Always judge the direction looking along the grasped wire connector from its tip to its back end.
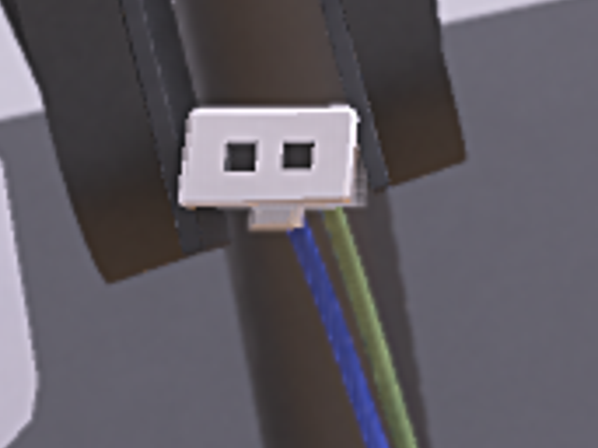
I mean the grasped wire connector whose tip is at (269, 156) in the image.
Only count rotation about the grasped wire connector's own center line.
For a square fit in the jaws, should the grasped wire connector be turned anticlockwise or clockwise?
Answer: Anticlockwise
